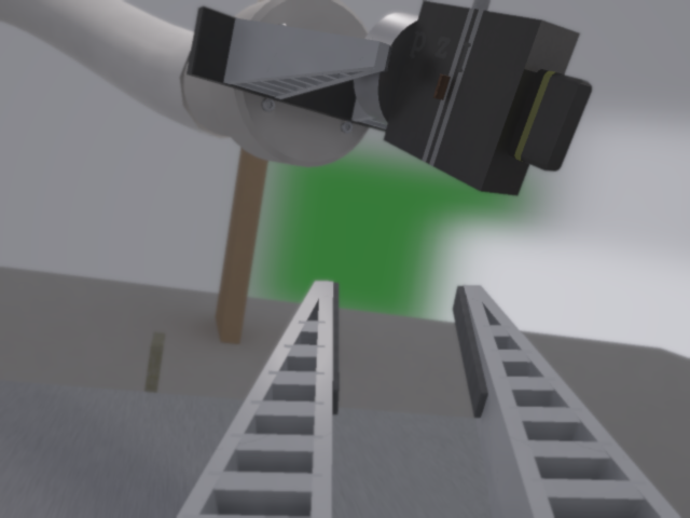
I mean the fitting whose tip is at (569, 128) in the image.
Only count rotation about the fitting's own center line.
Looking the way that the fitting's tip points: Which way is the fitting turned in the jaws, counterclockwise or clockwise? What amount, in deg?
5° clockwise
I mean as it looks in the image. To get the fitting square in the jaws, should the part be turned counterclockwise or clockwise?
clockwise
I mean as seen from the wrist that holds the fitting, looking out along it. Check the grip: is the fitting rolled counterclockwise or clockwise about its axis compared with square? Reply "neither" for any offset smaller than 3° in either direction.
clockwise
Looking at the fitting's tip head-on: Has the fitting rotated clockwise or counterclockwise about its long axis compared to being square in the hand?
counterclockwise
